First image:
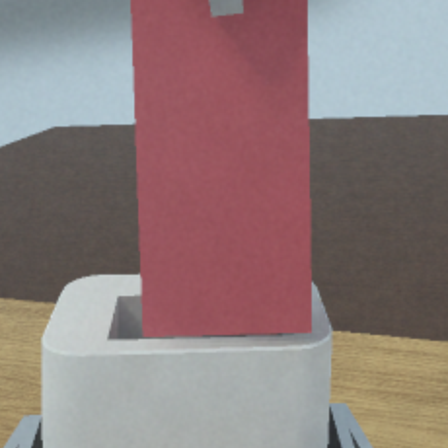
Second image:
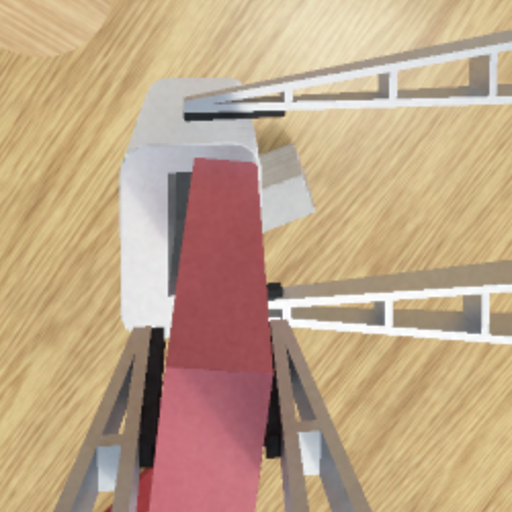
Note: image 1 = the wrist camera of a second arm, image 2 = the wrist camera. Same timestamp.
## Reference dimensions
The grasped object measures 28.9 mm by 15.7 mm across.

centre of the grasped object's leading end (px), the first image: (230, 316)
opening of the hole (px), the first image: (201, 314)
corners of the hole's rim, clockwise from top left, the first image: (117, 295), (283, 292), (294, 335), (106, 340)
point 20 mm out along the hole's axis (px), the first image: (204, 209)
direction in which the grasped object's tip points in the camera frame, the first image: [0.01, 0.99, 0.11]
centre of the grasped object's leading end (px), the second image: (219, 214)
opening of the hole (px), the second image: (205, 233)
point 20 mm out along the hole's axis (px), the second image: (204, 267)
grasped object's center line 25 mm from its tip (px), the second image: (217, 260)
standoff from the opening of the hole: 1.0 mm
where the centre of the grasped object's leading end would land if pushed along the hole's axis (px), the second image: (219, 213)
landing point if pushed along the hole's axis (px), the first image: (230, 321)

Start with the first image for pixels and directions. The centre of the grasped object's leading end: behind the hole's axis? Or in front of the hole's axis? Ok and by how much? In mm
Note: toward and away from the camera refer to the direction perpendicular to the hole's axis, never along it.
3.3 mm in front

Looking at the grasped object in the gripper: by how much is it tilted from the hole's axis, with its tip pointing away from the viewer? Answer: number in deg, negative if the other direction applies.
-1

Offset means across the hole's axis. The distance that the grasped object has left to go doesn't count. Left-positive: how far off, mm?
-5.3 mm

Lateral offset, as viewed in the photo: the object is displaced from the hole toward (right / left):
Right

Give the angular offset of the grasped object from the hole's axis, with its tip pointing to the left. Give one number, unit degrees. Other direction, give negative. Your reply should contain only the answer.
-3

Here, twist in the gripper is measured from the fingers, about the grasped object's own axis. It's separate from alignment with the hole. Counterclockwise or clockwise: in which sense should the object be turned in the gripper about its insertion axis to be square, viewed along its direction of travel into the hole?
Counterclockwise

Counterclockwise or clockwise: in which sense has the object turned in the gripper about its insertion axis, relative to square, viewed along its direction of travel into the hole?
Clockwise

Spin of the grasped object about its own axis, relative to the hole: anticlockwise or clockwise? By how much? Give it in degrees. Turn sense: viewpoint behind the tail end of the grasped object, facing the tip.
6° clockwise

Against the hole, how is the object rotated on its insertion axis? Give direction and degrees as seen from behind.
Clockwise 6°

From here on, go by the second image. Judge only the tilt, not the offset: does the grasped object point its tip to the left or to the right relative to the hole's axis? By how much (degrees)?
1° right
